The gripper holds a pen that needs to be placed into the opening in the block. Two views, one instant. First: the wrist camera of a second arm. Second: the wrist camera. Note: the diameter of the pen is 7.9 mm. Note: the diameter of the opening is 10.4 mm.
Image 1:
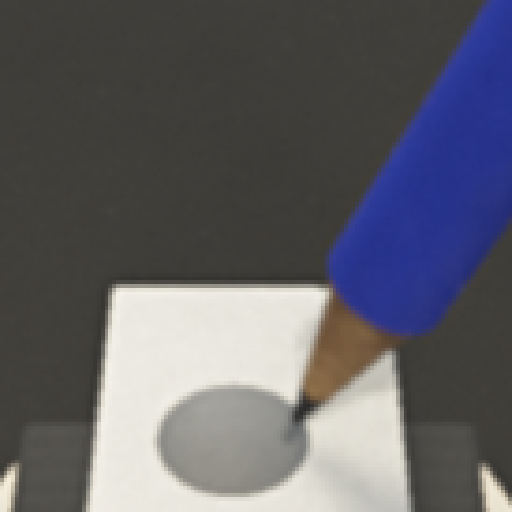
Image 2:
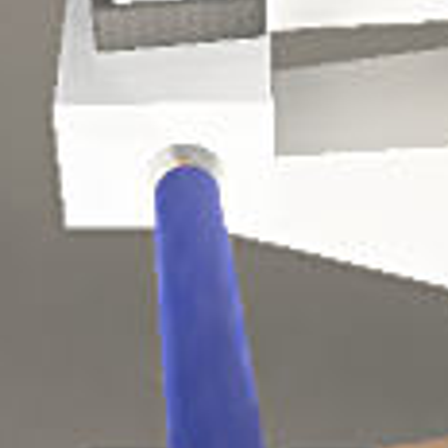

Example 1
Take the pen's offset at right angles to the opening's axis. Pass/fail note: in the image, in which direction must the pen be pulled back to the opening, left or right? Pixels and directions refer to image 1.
Left

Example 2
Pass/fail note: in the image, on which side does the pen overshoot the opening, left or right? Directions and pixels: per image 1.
Right

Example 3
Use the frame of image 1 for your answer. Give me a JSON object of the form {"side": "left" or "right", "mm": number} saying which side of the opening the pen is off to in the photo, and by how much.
{"side": "right", "mm": 4.2}

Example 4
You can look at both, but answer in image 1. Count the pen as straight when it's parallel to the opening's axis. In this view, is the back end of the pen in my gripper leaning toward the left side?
No

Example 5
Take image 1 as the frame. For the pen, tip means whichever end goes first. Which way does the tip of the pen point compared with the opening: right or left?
Left

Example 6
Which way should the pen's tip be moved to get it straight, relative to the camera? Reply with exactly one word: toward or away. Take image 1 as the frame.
toward
